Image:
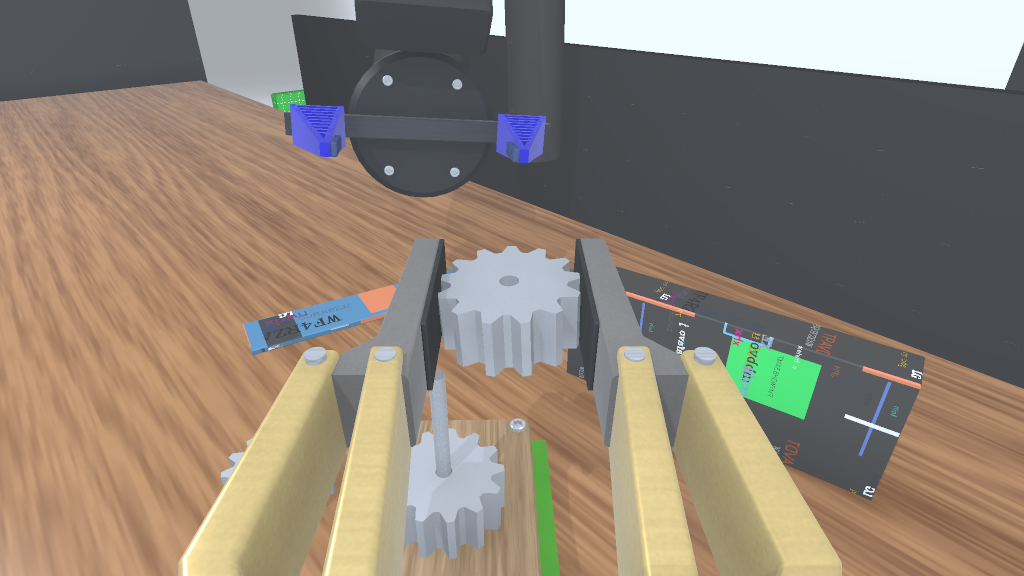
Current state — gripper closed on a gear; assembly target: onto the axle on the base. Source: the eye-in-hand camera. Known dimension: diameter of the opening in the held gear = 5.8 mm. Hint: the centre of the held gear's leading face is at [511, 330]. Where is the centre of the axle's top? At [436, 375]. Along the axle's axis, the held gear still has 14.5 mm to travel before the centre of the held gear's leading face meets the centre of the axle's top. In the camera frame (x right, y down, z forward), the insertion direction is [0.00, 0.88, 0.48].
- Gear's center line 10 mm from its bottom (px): [510, 303]
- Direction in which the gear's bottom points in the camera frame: [0.04, 0.85, 0.53]
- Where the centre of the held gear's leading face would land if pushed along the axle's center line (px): [511, 368]
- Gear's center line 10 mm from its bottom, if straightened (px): [511, 302]
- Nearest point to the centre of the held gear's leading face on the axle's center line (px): [433, 336]

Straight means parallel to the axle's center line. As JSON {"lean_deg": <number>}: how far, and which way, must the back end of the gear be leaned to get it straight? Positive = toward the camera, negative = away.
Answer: {"lean_deg": -3}

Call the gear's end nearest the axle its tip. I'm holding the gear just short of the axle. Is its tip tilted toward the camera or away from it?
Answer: Away from the camera.

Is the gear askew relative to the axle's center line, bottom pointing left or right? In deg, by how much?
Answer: 3° right

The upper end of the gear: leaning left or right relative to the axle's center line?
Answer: Left

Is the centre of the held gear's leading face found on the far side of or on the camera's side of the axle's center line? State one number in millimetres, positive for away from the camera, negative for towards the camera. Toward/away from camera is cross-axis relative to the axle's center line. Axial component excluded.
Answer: 1

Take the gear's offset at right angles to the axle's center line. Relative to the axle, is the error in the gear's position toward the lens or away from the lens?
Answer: Away from the lens
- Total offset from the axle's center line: 24 mm
